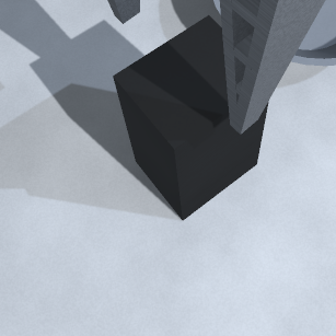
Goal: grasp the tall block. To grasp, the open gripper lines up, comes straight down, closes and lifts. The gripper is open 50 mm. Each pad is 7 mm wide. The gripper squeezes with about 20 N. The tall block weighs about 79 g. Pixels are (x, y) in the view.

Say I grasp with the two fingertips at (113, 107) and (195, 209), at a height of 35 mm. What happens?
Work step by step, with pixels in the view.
Way in: clear.
The fingers overlap it by 33 mm from their tips.
Width at the pads: 32 mm
Once gripped, the pads press on it head-on.
Weight: about 79 g
Center of mass: (194, 126), 19 mm horizontally from the middle of where it's gripped
The pads can hold that.
Answer: It's held firmly, and lifts cleanly.
